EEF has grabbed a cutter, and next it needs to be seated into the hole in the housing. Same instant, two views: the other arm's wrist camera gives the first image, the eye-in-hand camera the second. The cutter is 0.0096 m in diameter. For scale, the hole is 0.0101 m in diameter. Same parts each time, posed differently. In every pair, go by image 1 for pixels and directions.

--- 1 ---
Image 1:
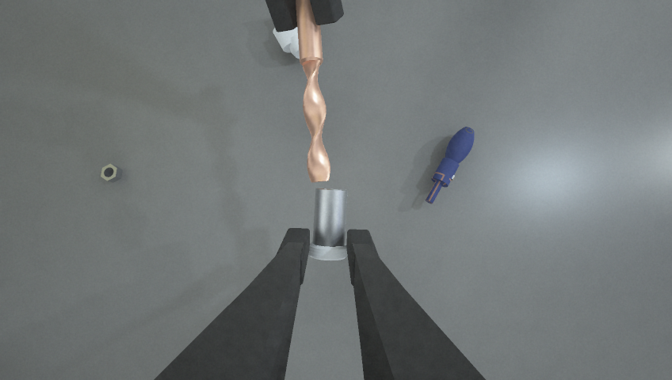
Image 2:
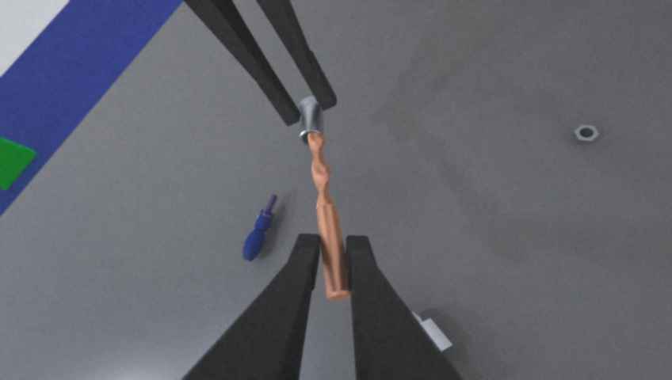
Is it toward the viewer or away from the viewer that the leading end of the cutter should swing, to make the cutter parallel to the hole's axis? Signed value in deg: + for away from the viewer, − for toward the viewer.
1
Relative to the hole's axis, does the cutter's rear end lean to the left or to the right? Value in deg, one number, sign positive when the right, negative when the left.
-7
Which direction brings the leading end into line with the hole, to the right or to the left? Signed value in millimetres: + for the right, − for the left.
5.1
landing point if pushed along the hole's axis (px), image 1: (319, 188)

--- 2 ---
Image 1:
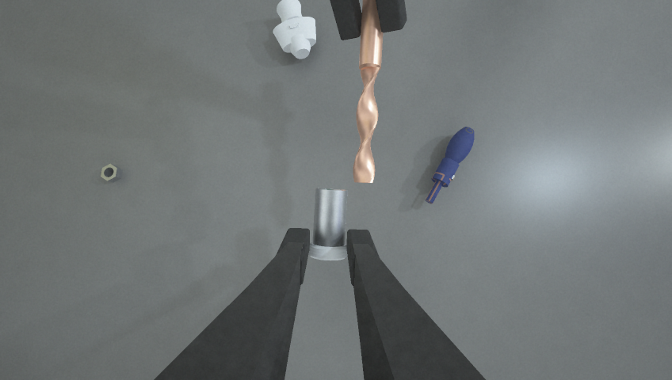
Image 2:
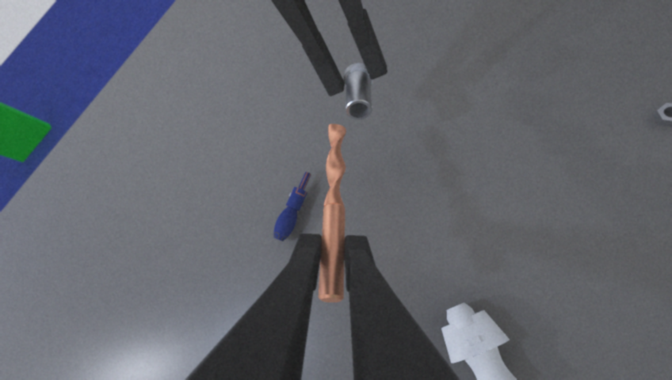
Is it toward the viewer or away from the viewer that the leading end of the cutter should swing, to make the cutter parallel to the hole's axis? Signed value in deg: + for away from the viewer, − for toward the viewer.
0
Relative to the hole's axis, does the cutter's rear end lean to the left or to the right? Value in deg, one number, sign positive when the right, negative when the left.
0
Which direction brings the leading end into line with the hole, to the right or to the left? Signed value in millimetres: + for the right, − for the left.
-13.3
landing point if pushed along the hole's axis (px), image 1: (362, 190)

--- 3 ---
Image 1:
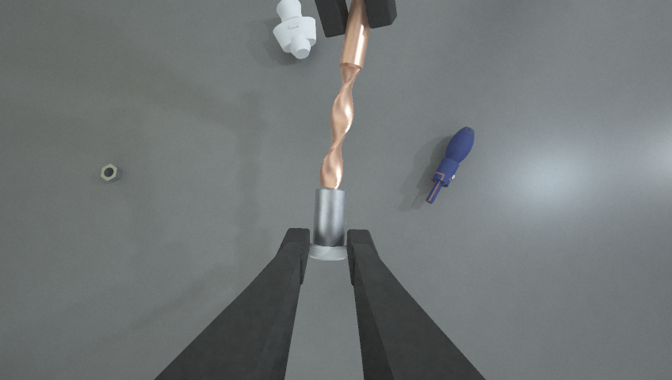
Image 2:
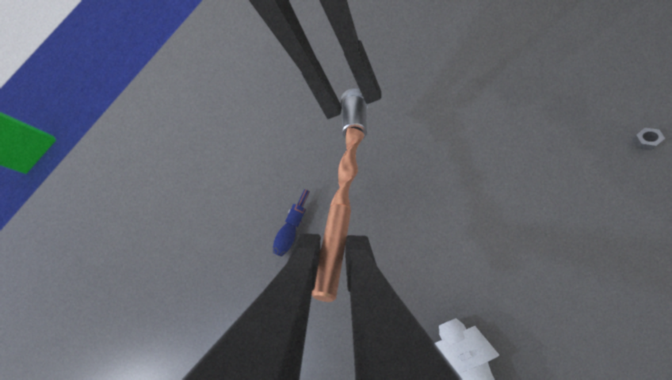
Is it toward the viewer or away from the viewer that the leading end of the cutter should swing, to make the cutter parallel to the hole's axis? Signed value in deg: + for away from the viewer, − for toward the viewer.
-3
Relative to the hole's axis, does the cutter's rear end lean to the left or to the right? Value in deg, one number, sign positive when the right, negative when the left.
7
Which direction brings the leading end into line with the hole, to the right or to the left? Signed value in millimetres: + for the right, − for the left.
1.2
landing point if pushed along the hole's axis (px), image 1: (328, 188)
